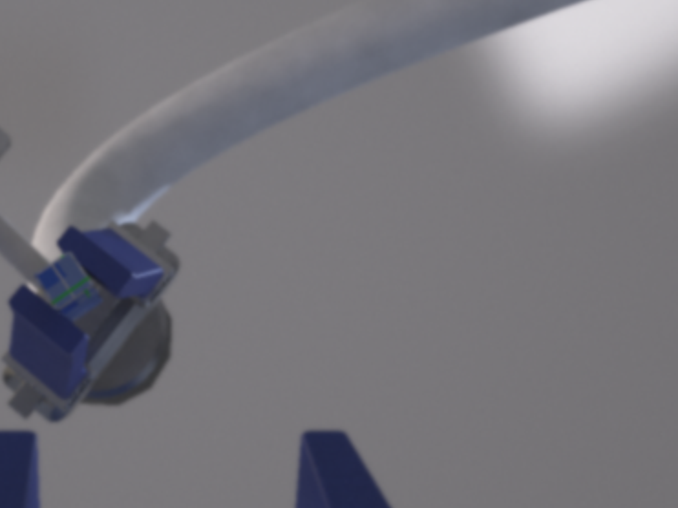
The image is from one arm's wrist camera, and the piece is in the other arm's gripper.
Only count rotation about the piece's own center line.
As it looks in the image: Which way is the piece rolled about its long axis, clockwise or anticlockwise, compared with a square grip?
clockwise
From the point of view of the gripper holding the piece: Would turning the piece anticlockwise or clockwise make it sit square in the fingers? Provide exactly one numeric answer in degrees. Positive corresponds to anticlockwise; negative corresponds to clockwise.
-17
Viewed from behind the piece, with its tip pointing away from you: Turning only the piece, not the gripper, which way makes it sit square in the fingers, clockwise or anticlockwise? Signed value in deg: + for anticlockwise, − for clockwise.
-17
